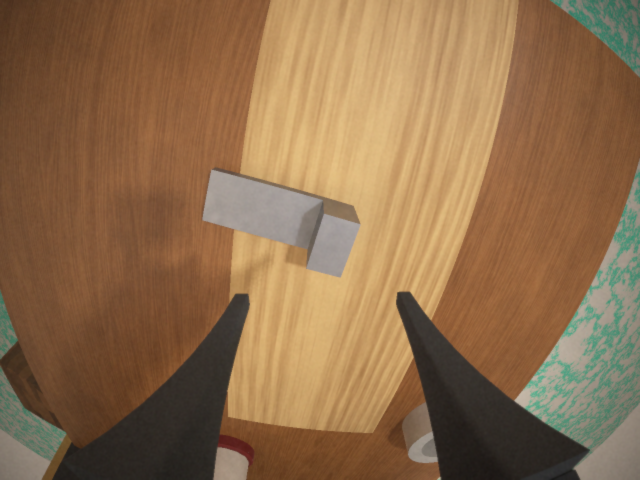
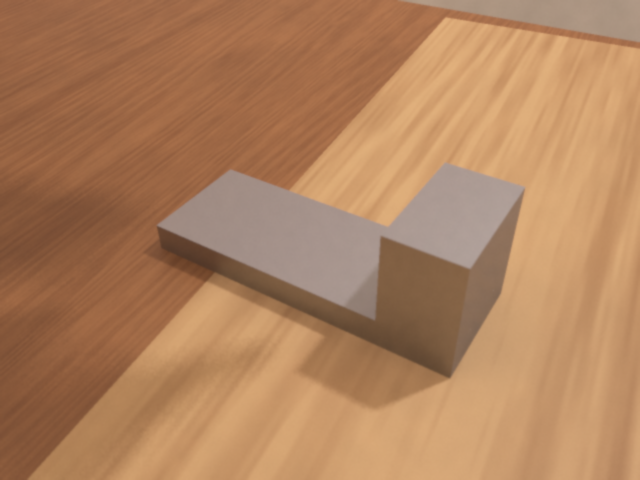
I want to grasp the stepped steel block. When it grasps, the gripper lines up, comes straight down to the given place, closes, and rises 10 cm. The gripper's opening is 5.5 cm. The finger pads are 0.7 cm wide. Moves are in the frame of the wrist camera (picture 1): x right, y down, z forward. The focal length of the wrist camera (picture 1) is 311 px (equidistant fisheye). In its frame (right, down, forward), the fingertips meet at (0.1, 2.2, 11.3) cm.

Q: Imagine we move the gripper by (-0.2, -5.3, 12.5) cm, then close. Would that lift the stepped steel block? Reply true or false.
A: false

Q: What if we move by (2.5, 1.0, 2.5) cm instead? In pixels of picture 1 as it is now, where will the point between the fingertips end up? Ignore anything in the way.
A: (377, 309)

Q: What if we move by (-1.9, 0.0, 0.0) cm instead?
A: (270, 299)

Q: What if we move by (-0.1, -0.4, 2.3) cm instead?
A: (319, 280)

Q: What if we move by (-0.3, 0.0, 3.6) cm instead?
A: (315, 285)

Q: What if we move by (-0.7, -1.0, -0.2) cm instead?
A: (303, 272)

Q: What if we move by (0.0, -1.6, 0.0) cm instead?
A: (323, 257)

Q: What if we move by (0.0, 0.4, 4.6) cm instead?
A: (322, 291)

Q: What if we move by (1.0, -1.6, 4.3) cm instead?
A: (342, 251)
